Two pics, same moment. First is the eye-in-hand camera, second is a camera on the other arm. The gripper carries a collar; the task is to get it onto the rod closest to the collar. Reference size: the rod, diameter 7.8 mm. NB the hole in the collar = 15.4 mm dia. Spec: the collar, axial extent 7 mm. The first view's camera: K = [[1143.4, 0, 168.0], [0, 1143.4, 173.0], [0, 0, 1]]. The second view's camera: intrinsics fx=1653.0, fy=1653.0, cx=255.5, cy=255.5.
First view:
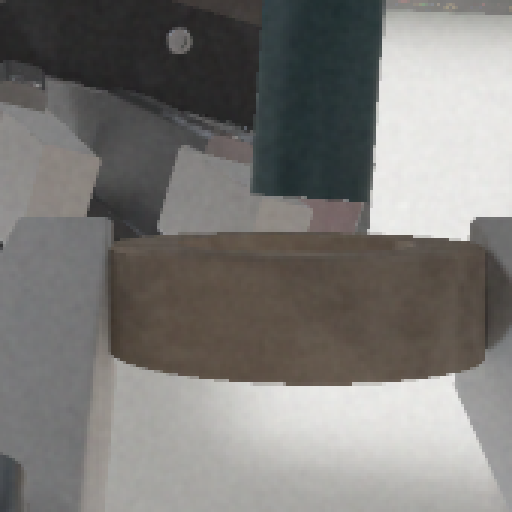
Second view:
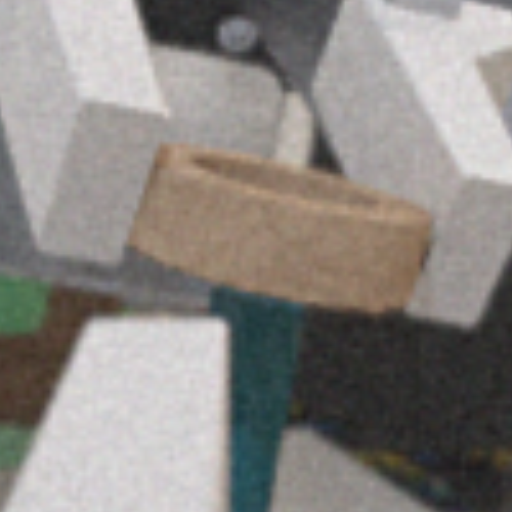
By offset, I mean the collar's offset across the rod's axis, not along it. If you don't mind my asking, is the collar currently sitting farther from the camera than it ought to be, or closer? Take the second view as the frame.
closer
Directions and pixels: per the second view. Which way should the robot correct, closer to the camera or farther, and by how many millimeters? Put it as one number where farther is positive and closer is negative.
+2 mm
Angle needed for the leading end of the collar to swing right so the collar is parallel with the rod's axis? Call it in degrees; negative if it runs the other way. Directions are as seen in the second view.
4.4
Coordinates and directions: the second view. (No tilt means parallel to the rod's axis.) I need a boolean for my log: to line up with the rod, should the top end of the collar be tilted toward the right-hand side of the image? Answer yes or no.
no
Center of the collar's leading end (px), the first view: (294, 242)
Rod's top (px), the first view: (310, 198)
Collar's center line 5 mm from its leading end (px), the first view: (294, 318)
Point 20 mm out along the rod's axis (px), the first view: (288, 511)
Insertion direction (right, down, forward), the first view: [0.07, -1.00, 0.01]
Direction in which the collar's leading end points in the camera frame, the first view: [0.00, -1.00, -0.01]
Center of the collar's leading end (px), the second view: (263, 265)
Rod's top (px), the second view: (257, 296)
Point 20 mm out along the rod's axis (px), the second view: (296, 52)
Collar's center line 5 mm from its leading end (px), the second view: (277, 205)
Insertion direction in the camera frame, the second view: [-0.16, 0.97, 0.17]
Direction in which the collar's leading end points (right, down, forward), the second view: [-0.23, 0.96, 0.17]
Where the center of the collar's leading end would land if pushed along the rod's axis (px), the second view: (257, 301)
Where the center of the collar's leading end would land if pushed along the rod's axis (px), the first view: (297, 197)
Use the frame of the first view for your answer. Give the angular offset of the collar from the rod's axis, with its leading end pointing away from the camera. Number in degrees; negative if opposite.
-1.9
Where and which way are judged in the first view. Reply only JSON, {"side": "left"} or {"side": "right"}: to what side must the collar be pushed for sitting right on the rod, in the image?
{"side": "right"}
